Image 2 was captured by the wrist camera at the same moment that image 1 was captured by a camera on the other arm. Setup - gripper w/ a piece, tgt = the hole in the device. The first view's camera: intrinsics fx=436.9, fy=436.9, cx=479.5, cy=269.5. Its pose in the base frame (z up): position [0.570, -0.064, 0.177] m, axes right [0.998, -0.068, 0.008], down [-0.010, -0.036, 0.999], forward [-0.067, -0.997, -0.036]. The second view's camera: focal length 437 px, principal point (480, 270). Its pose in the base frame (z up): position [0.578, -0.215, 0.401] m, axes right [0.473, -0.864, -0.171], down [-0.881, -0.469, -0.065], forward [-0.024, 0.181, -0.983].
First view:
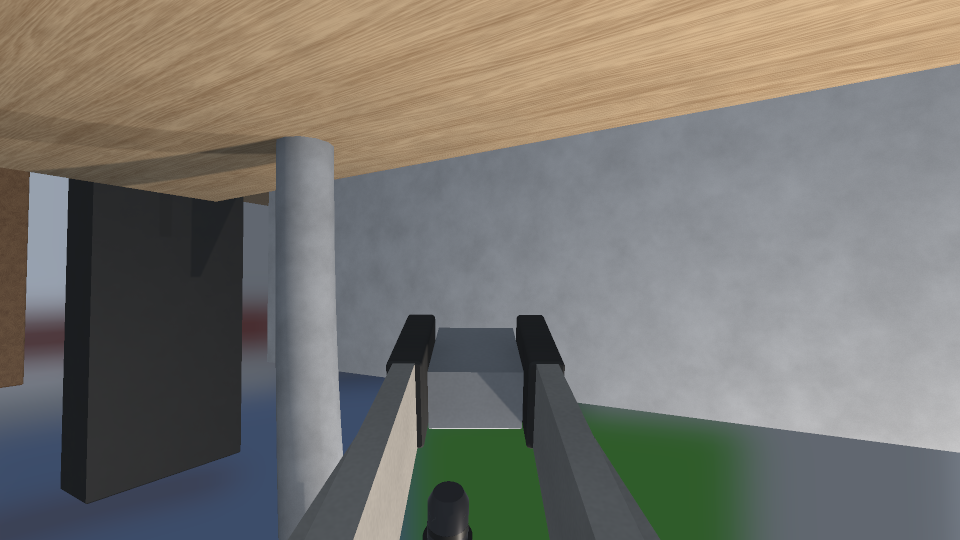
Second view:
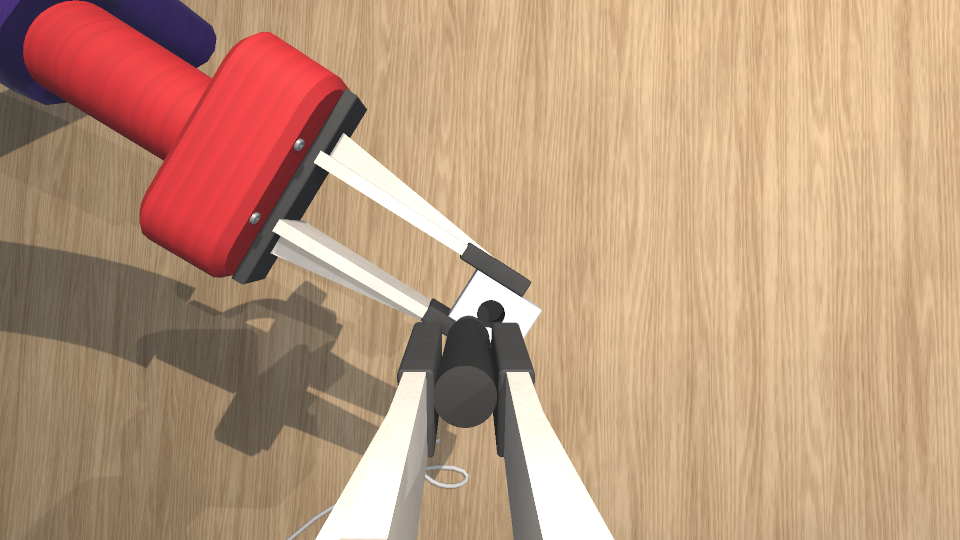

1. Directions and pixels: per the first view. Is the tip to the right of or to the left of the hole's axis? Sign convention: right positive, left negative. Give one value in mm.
-6.9
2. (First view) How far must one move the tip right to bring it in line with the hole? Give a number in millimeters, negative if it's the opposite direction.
+6.9
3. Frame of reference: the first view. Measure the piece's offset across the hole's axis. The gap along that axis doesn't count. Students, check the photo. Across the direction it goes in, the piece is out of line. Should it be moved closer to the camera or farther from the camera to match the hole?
Farther
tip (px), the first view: (448, 491)
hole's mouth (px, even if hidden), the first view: (471, 400)
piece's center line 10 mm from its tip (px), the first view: (447, 521)
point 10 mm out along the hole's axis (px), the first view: (471, 431)
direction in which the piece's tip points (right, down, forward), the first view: [0.03, -0.98, -0.20]
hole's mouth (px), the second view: (491, 313)
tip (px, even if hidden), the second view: (468, 329)
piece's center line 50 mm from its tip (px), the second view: (466, 372)
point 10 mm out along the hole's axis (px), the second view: (492, 318)
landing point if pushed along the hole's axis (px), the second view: (468, 317)
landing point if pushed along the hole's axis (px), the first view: (447, 413)
